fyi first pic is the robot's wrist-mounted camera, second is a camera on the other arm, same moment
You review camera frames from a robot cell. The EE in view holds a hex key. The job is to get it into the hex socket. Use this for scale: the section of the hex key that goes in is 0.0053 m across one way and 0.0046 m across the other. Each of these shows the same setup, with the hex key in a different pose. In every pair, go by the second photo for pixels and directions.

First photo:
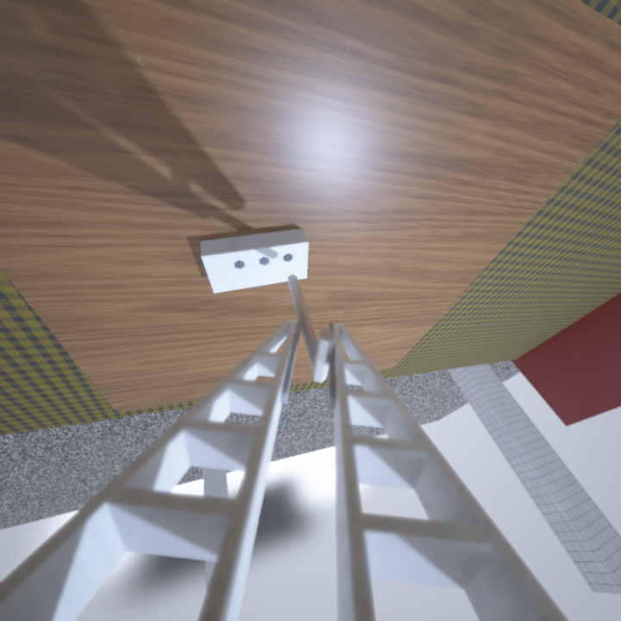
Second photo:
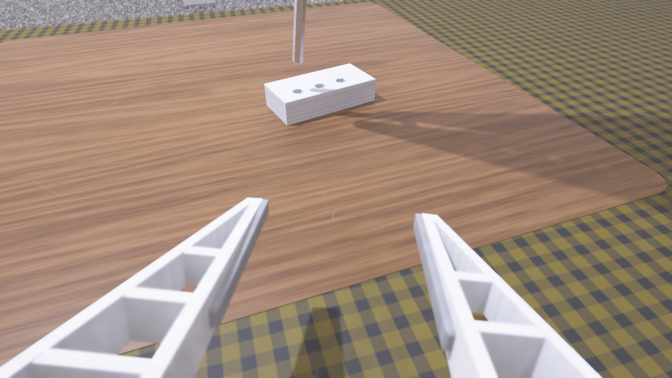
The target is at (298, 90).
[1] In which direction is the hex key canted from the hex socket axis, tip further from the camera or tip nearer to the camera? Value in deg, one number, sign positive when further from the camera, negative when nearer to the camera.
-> 5

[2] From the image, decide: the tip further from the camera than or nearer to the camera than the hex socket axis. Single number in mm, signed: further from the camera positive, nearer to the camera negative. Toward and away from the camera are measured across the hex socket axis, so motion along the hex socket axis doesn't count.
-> 1.3
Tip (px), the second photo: (297, 62)
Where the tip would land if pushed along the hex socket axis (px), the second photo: (299, 89)
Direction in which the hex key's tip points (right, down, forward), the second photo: [-0.10, 0.73, 0.68]

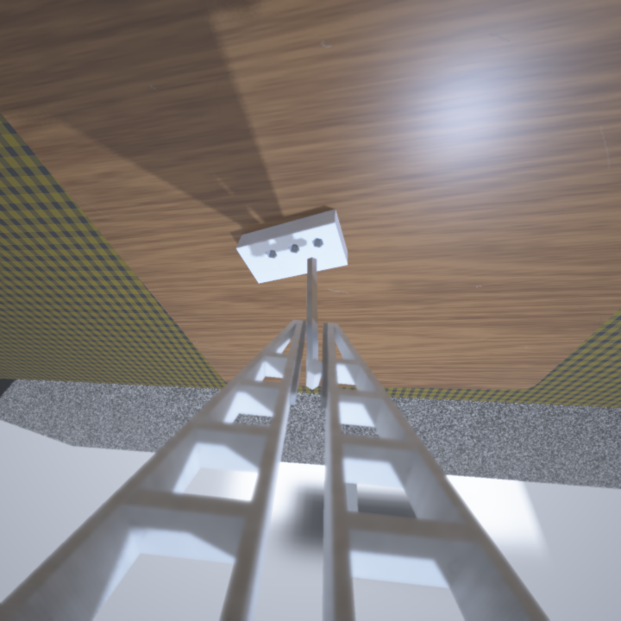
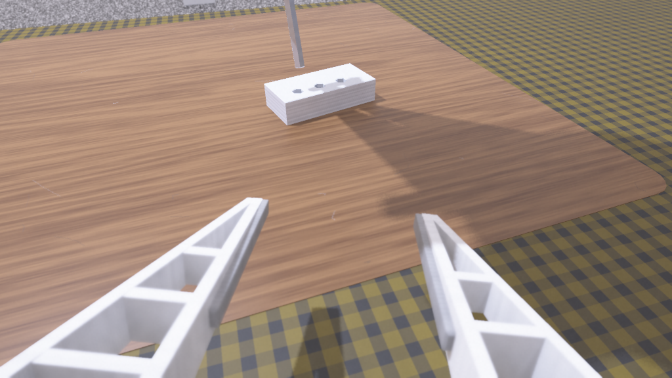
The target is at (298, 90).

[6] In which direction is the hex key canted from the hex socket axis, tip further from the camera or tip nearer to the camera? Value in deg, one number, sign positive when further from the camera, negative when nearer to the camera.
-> -13

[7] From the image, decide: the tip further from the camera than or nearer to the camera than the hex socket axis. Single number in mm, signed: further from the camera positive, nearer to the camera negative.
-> 1.6
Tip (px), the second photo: (300, 67)
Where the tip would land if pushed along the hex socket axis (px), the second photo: (301, 89)
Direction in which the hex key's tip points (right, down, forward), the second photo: [0.13, 0.89, 0.43]

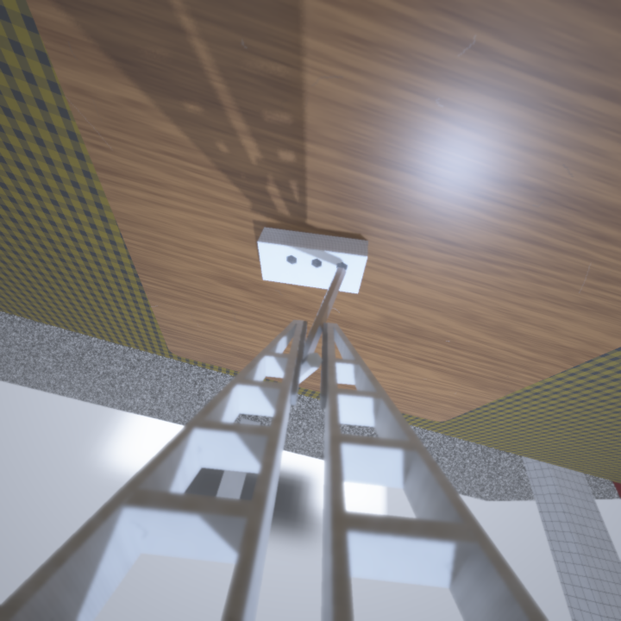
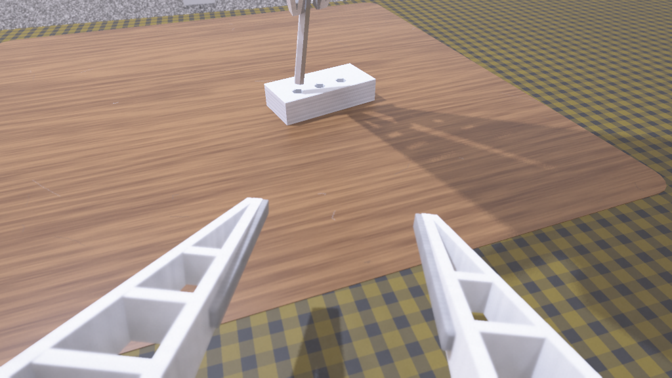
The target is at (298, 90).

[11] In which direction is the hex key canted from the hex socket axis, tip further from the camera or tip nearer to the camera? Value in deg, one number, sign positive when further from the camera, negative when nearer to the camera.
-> -9

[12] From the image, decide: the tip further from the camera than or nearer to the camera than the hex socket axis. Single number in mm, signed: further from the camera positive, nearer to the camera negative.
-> -1.5
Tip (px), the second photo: (298, 83)
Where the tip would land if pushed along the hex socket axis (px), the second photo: (299, 92)
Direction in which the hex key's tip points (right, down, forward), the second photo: [-0.12, 0.87, 0.48]

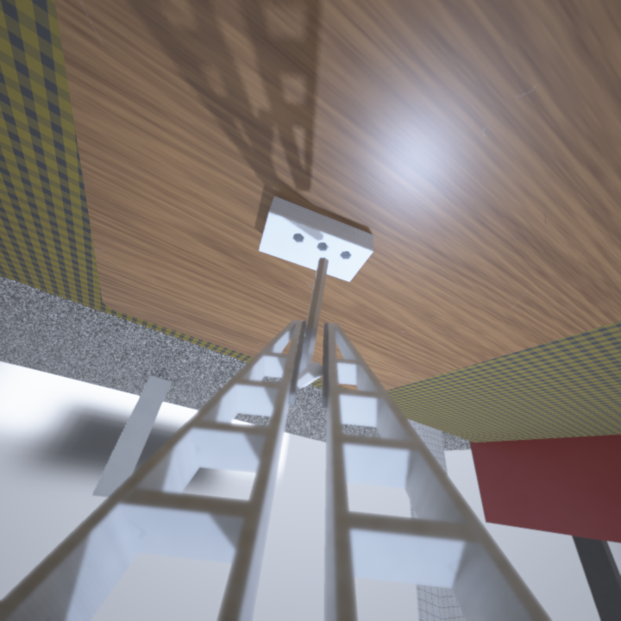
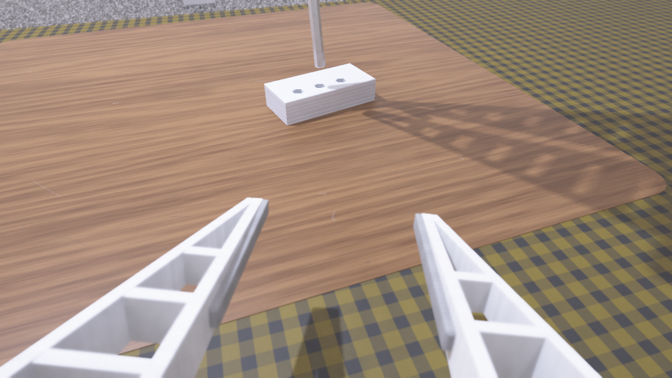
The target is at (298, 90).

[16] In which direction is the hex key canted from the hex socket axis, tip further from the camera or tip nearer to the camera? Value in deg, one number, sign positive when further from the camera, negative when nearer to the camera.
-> -7

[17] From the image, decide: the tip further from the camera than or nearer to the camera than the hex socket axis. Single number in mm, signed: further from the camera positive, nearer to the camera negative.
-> 3.5
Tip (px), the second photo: (320, 66)
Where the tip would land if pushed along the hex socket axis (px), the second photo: (320, 87)
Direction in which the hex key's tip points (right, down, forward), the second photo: [0.09, 0.85, 0.51]

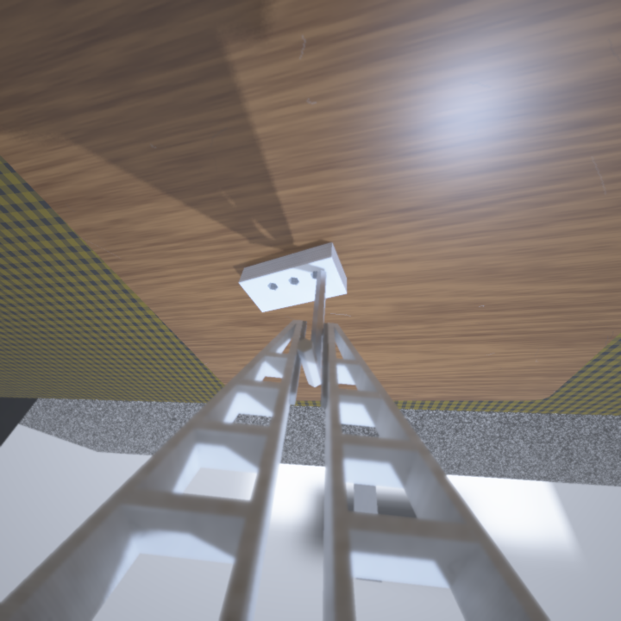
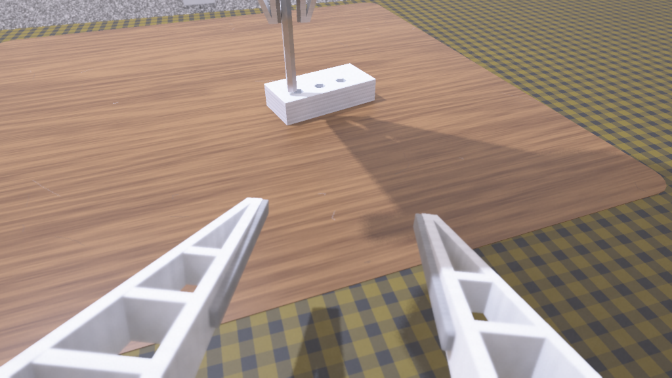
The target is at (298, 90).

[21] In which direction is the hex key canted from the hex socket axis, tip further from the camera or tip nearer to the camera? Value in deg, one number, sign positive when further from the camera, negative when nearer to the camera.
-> 1

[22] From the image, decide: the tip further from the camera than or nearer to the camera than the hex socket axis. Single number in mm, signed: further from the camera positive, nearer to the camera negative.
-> -3.3
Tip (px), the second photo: (292, 90)
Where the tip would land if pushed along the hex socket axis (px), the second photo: (292, 94)
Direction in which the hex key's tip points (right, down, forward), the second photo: [0.01, 0.77, 0.63]

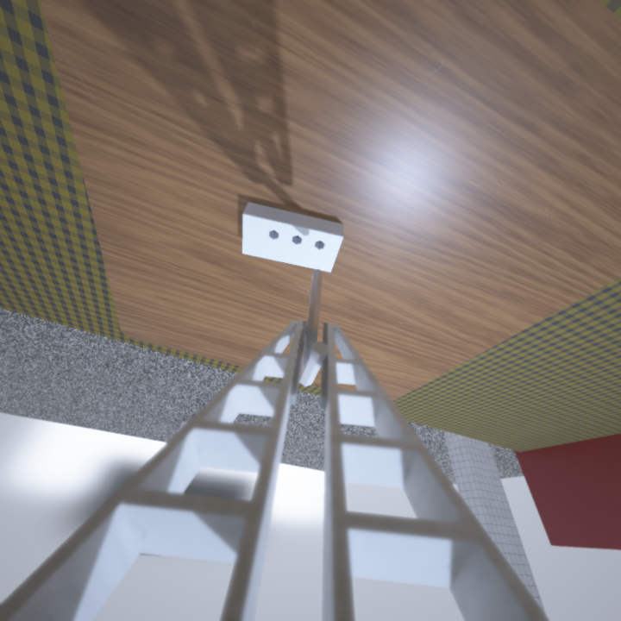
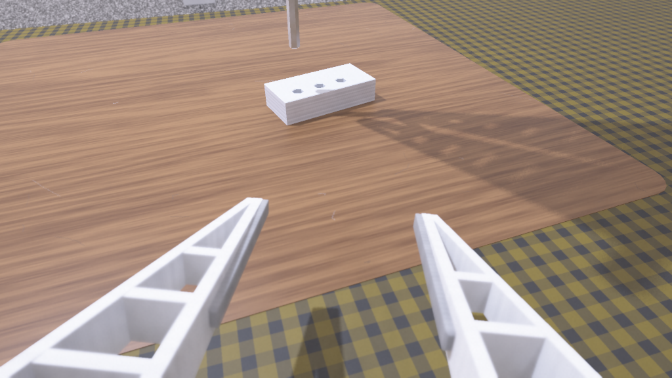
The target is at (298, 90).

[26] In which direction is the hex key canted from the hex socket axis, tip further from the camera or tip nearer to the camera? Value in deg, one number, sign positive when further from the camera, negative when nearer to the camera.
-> 0

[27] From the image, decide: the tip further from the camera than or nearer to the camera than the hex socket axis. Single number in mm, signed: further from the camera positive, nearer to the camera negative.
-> 0.0
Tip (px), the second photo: (294, 46)
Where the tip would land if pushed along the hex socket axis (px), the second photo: (297, 91)
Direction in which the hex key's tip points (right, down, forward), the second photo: [0.00, 0.79, 0.62]
